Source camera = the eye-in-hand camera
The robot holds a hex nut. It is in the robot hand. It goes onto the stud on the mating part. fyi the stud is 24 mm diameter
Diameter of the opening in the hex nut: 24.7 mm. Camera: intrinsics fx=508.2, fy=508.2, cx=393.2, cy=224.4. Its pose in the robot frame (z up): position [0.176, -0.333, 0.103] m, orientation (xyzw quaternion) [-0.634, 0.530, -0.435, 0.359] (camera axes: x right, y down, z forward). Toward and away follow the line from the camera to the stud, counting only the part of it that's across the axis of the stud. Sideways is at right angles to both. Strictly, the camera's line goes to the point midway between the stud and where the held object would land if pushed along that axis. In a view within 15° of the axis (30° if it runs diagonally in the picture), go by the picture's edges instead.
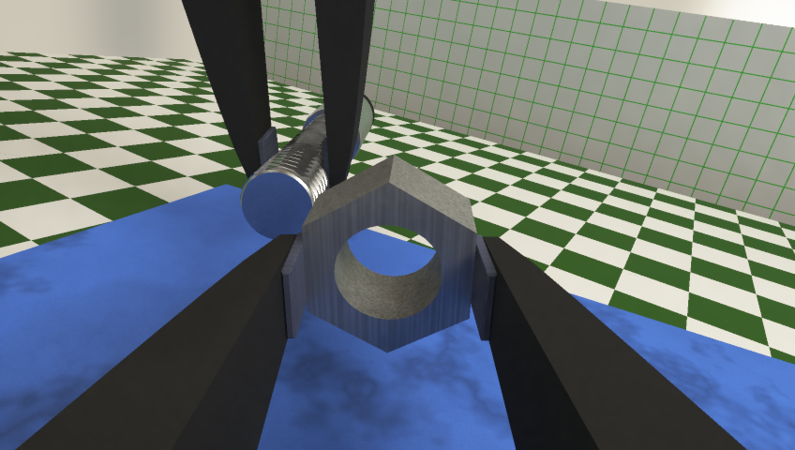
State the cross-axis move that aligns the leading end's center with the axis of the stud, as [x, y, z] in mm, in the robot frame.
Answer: [0.2, 36.0, -6.2]

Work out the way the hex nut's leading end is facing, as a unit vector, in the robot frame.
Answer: [1.00, 0.02, 0.06]

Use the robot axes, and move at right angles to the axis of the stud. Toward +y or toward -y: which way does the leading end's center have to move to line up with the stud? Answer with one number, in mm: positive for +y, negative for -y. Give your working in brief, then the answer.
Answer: Move to the right ≈ -32.8 mm, along [0.01, -0.96, -0.28]
Move further from the camera ≈ 16.0 mm, along [0.03, 0.28, -0.96]
y: -32.8 × -0.96 + 16.0 × 0.28 = 36.0 mm
Final answer: +36.0

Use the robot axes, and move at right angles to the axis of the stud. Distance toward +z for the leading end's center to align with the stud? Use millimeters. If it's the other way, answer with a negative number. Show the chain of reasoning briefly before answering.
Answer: Move to the right ≈ -32.8 mm, along [0.01, -0.96, -0.28]
Move further from the camera ≈ 16.0 mm, along [0.03, 0.28, -0.96]
z: -32.8 × -0.28 + 16.0 × -0.96 = -6.2 mm
Final answer: -6.2

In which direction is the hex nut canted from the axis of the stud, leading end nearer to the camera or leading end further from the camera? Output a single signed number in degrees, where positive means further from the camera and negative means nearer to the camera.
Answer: -1

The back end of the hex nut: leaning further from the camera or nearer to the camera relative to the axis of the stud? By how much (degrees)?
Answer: 1 degree further

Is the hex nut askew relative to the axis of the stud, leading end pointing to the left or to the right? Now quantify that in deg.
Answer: 1 degree left

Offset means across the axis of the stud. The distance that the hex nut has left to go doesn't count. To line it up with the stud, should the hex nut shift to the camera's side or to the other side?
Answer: the other side

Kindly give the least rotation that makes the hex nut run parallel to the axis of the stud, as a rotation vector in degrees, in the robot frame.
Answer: [0, 2, -1]
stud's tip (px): (277, 206)
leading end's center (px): (393, 235)
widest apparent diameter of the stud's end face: 73 px
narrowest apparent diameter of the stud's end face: 64 px
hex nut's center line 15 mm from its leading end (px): (389, 263)
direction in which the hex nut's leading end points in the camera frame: [0.05, -0.42, 0.91]
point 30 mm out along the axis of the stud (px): (243, 248)
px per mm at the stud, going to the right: 3.4
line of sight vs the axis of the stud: 26 degrees
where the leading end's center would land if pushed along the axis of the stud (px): (397, 209)
